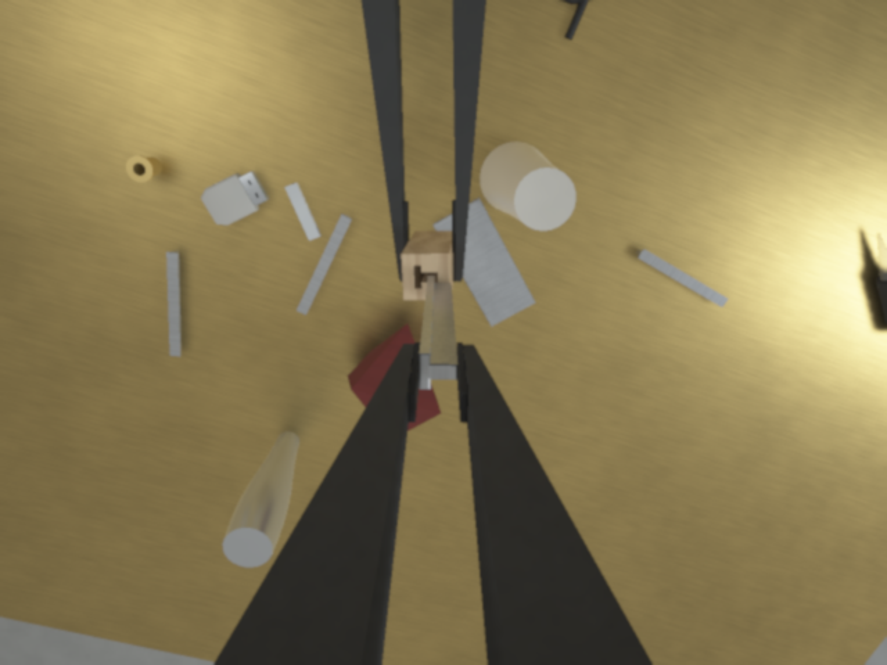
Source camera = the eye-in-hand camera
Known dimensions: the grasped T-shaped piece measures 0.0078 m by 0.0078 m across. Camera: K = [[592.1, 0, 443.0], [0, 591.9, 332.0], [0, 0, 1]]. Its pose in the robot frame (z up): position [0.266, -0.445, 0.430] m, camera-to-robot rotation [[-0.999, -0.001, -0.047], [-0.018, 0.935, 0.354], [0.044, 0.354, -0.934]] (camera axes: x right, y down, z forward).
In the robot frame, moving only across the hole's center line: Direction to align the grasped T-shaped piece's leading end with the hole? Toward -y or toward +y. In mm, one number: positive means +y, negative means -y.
-3.1
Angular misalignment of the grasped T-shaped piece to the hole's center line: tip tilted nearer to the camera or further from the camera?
Further
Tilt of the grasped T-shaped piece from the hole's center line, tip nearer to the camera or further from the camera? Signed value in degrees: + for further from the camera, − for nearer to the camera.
+4.3
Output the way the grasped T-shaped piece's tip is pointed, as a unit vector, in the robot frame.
[-0.04, 0.07, -1.00]
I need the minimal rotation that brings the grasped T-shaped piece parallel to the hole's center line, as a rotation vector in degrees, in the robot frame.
[-3, 4, 0]
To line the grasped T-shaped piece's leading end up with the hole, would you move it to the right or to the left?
Left
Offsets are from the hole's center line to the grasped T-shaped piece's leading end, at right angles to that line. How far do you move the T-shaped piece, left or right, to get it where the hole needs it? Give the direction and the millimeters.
5.2 mm left
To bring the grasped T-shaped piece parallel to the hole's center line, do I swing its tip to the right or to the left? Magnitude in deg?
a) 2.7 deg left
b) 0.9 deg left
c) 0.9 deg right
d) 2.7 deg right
d
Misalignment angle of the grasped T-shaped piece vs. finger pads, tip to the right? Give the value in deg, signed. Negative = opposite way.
0.0
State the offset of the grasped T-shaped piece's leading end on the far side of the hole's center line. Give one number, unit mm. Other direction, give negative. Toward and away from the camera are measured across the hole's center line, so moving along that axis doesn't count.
+1.8
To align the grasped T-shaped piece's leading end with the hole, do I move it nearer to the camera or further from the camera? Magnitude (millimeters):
1.8 mm nearer
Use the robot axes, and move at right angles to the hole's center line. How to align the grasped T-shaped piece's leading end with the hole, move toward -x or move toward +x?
+x
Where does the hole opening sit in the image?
[426, 277]
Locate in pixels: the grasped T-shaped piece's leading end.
[439, 287]
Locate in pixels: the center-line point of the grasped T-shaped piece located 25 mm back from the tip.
[439, 305]
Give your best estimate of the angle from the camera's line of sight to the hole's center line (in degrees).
15.6
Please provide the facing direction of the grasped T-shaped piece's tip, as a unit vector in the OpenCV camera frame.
[0.00, -0.29, 0.96]
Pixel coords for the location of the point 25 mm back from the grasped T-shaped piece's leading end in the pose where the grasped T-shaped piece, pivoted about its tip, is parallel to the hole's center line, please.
[433, 310]
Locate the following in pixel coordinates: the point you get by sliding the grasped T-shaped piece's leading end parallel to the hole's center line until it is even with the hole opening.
[439, 286]
